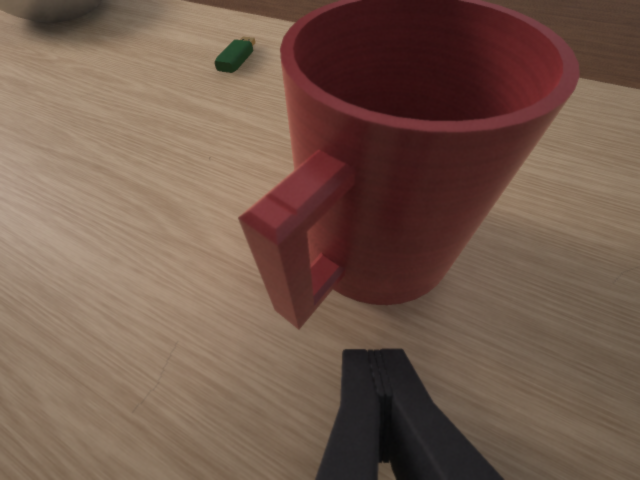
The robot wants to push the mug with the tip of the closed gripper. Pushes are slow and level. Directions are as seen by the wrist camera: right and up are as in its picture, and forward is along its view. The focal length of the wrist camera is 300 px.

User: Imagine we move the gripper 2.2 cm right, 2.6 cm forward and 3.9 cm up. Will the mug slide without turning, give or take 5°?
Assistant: No.

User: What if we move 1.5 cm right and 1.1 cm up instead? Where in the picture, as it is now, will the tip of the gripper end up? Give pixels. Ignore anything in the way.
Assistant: (414, 347)

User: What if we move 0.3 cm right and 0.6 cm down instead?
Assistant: (382, 396)

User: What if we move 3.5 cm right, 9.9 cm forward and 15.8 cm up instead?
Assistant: (398, 77)
